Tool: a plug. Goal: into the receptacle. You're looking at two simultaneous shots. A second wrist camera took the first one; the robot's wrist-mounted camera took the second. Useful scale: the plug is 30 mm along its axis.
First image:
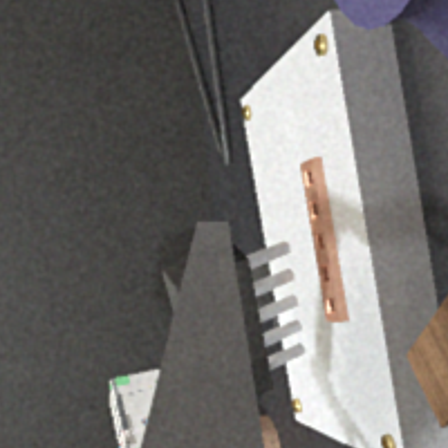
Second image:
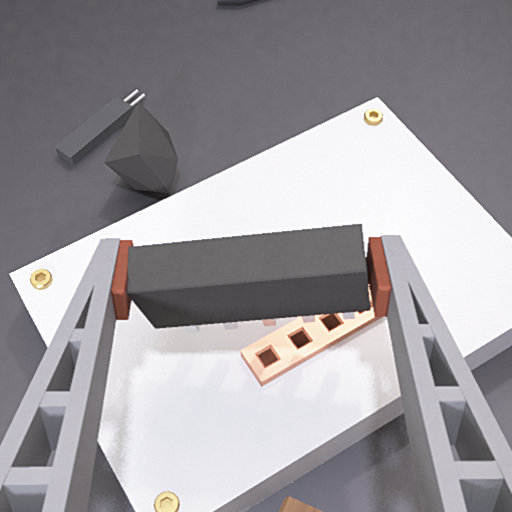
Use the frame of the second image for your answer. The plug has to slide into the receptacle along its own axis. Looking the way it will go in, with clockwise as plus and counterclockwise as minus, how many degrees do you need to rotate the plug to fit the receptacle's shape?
-31.0°
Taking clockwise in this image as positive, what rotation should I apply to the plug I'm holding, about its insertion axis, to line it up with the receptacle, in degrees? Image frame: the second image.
-31.0°
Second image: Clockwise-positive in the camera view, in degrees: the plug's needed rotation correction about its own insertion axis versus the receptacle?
-31.0°
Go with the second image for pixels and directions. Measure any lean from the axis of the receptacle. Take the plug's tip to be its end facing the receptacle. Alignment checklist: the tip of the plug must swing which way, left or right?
left
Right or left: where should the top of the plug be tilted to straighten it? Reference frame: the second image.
right
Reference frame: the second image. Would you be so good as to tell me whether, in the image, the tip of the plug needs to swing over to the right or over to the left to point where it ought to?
It needs to swing 8.9° over to the left.
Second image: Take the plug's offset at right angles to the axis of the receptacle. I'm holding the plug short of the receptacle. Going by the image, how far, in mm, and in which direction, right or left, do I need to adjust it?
13 mm, right
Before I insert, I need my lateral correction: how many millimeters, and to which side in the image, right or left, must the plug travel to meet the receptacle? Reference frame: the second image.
13 mm, right
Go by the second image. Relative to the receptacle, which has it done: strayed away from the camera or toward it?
toward
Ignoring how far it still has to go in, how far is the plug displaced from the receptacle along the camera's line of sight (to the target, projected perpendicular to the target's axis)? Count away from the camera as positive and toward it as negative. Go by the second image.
-5 mm
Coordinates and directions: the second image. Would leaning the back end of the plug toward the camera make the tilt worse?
Yes
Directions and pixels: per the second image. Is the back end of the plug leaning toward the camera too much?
Yes
